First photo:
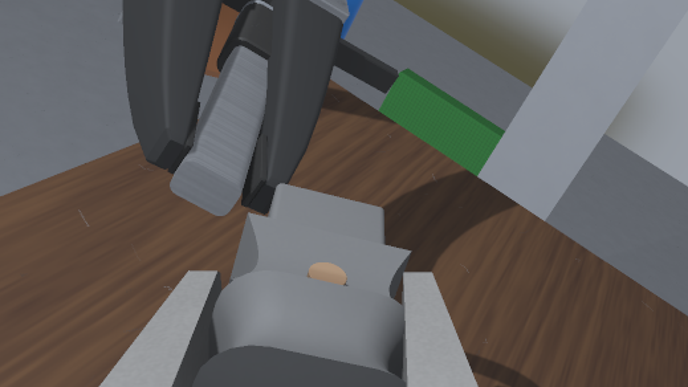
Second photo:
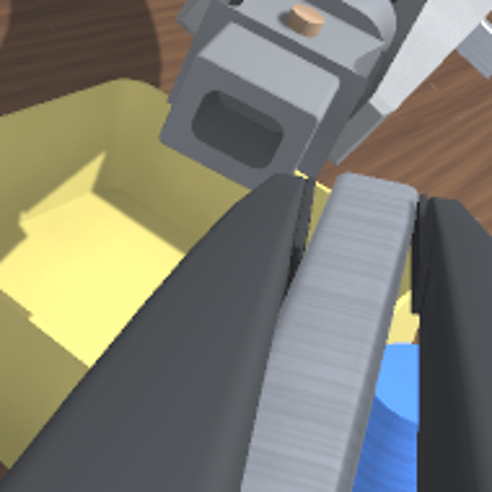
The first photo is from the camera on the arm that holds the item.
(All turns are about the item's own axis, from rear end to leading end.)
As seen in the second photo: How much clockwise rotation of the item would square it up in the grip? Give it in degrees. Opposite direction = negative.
16
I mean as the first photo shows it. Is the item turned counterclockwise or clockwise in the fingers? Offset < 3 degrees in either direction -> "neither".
clockwise
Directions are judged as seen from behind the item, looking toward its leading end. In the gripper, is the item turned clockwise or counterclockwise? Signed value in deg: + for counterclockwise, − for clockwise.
-16
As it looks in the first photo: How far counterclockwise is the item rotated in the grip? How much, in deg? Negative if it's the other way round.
-16
